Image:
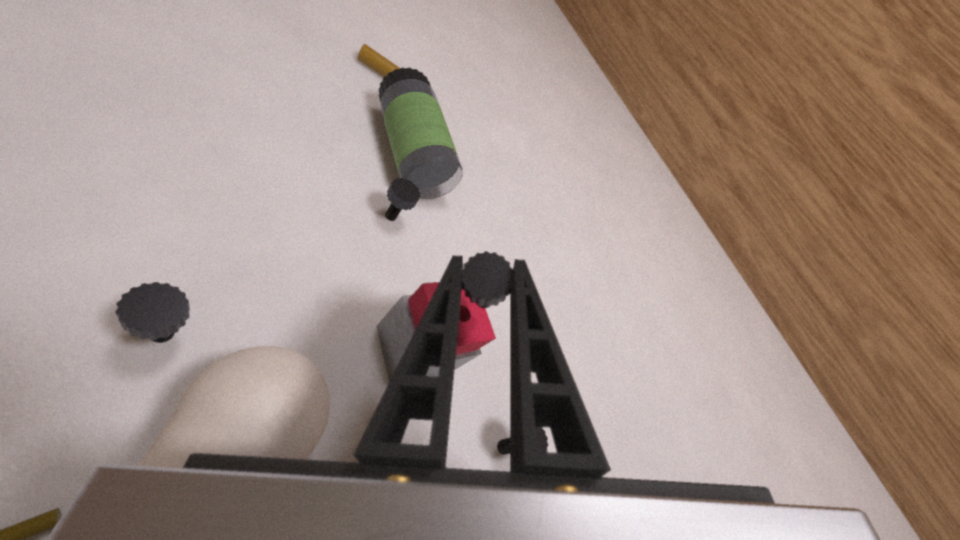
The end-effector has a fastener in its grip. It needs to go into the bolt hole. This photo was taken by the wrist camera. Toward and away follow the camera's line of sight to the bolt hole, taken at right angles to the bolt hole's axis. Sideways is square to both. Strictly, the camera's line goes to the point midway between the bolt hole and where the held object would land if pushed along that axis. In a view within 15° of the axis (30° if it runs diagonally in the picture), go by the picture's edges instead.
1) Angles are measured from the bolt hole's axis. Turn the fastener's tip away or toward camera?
toward
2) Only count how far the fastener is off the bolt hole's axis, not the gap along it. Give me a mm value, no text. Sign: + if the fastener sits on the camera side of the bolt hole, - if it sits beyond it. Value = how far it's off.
-3.5
